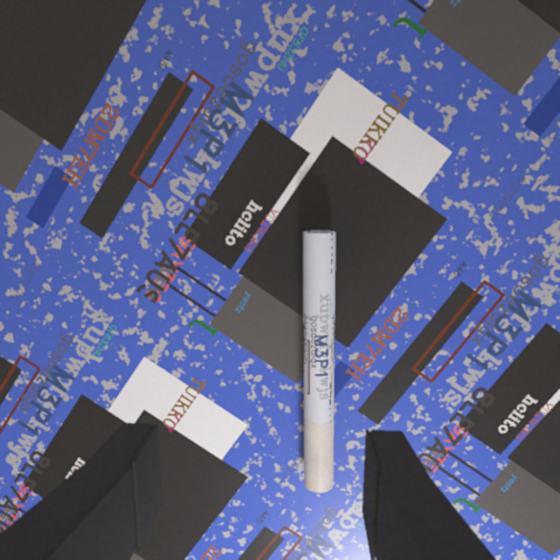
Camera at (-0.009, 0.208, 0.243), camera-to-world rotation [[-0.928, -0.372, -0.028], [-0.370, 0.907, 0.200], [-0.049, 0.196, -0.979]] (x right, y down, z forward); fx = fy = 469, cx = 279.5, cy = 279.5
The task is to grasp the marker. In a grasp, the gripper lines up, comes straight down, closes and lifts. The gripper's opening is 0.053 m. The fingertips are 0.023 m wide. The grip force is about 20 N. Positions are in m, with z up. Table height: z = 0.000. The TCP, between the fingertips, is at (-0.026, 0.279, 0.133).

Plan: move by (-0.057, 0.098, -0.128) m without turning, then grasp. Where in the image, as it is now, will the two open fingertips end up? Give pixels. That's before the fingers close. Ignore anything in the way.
(265, 511) and (358, 515)

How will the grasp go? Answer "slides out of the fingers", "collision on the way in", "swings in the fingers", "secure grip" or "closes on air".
closes on air

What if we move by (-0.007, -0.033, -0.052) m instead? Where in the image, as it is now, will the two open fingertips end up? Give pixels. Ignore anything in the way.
(252, 310) and (401, 313)

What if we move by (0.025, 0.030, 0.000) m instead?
(40, 523) and (232, 531)

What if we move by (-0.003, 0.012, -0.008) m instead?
(164, 488) and (352, 494)

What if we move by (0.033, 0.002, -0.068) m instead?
(132, 340) and (263, 343)
